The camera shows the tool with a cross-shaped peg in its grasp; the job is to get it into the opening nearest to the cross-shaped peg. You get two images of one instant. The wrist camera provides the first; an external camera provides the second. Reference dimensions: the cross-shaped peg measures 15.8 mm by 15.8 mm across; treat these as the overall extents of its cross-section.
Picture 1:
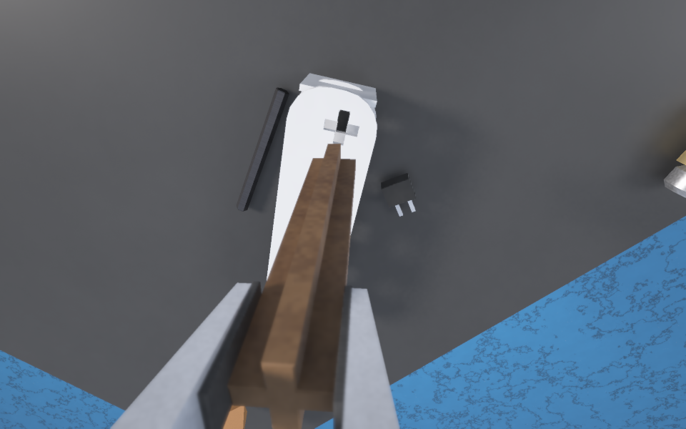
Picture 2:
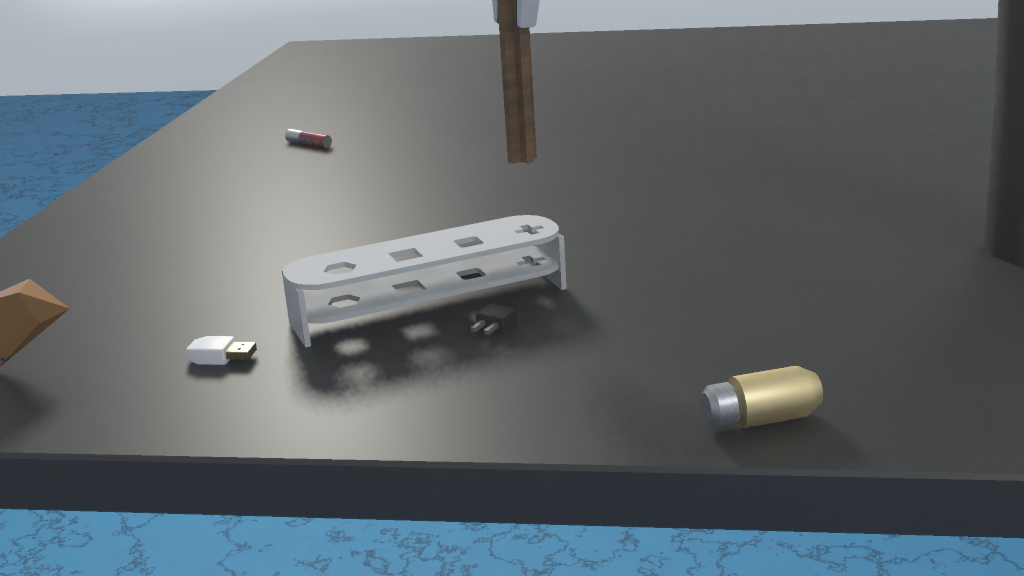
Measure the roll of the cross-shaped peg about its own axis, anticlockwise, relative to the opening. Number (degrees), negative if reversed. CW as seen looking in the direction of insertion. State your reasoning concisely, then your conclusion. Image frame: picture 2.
Across its leading end, its midline runs from (510,163) to (534,157)
Matched to the opening, that would run from (508,162) to (535,157)
So it's rolled about 11° anticlockwise
Answer: +11

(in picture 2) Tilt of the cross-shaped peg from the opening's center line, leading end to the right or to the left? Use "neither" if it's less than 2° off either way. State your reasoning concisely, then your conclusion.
Leading end at (522,160)
50 mm back along its center line: (516,68)
If it were straight, that would be at (516,68)
The difference has a component of 0.1 px to the left
At about 1.91 px/mm, that's 0.1 / 1.91 = 0.1 mm
Its back end leans asin(0.1 / 50) = 0° that way
Answer: neither
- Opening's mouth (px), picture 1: (341,128)
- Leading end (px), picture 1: (334,164)
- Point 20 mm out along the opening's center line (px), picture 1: (338,141)
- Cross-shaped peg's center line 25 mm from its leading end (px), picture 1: (327,194)
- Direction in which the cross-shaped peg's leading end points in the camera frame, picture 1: [0.06, -0.50, 0.86]
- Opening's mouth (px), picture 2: (529,229)
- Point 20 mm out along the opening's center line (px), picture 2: (527,195)
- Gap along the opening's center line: 40.2 mm
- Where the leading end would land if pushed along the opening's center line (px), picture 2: (526,230)
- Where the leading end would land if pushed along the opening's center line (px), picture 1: (341,131)
